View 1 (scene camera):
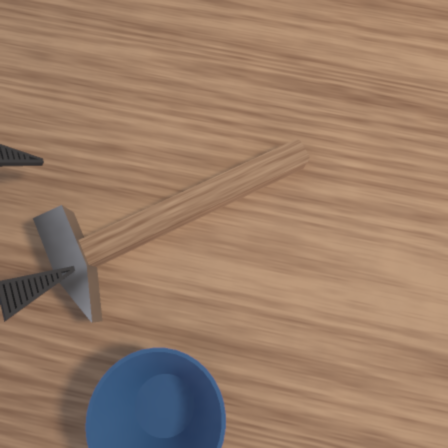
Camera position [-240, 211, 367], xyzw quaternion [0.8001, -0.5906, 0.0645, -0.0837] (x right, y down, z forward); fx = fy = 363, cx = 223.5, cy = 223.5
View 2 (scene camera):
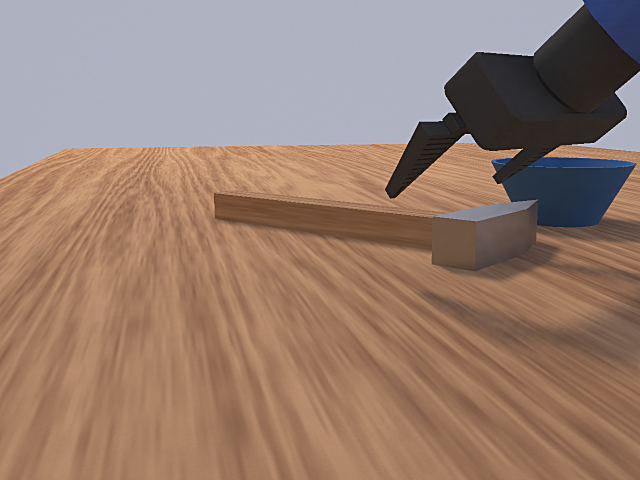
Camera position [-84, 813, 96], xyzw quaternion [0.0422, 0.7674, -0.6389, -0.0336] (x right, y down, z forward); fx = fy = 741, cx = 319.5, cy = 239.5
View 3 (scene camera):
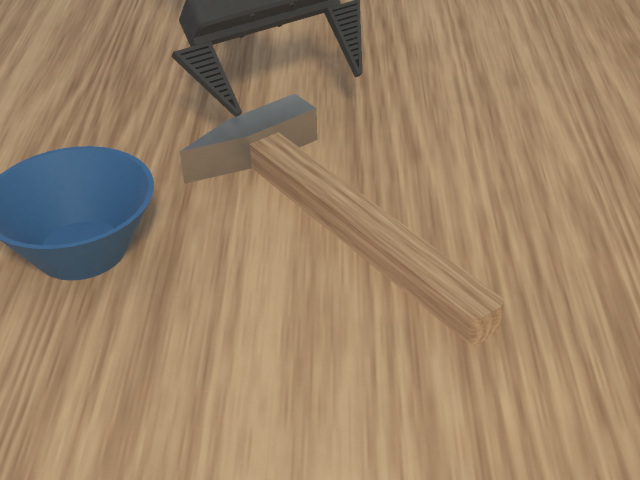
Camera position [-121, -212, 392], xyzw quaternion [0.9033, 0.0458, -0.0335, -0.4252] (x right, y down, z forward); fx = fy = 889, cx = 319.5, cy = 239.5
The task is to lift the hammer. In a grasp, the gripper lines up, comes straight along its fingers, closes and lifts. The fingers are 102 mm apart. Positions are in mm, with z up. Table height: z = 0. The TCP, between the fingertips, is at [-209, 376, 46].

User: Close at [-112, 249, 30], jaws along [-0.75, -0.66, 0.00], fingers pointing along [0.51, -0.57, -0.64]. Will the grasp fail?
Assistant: Yes.
